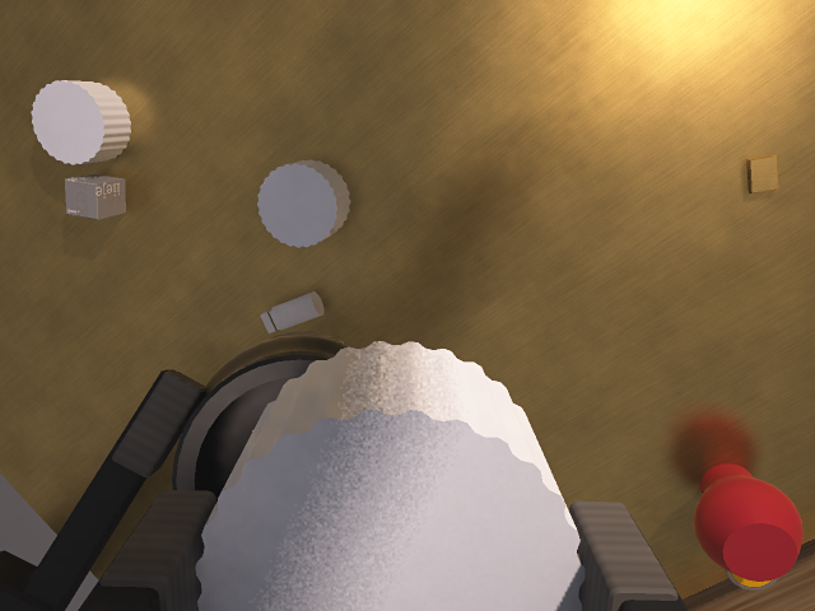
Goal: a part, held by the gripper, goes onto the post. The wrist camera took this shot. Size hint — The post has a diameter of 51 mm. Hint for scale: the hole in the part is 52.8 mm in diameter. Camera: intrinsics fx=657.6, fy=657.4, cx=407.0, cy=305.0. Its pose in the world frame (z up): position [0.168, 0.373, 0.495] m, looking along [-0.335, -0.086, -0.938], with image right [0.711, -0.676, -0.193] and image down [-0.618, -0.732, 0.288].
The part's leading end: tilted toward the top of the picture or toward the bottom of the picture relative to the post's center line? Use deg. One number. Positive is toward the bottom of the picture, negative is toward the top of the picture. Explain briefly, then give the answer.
Leading end at (394, 481)
30 mm back along its center line: (390, 582)
If it were straight, that would be at (420, 530)
The difference has a component of 53.7 px toward the bottom of the picture
At about 6.73 px/mm, that's 53.7 / 6.73 = 8.0 mm
Its tail end leans asin(8.0 / 30) = 15° that way, so its leading end points toward the top of the picture
Final answer: -15

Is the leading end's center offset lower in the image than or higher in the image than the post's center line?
higher

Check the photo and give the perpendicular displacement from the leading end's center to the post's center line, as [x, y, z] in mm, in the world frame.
[-12.9, 11.7, 6.6]

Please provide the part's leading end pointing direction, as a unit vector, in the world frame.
[-0.18, 0.10, -0.98]

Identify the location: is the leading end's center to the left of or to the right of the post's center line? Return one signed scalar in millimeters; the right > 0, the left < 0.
+18.6

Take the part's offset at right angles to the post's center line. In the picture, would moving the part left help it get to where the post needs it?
Yes

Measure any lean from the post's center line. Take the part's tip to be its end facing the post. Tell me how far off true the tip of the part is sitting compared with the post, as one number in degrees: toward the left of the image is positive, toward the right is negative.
-8°

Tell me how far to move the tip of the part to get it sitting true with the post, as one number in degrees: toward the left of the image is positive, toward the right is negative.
8°

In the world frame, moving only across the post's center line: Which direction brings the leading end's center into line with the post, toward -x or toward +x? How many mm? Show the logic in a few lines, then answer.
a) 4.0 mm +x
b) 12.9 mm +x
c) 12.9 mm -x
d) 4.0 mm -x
Move to the right ≈ -18.6 mm, along [0.65, -0.68, -0.33]
Move toward the bottom of the picture ≈ 1.3 mm, along [-0.61, -0.73, 0.31]
x: -18.6 × 0.65 + 1.3 × -0.61 = -12.9 mm
Final answer: c
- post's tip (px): (298, 476)
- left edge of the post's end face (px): (176, 481)
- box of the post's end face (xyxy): [177, 361, 412, 594]
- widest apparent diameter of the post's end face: 241 px
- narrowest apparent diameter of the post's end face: 230 px
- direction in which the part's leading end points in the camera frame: [0.00, -0.24, 0.97]
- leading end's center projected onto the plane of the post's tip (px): (386, 467)
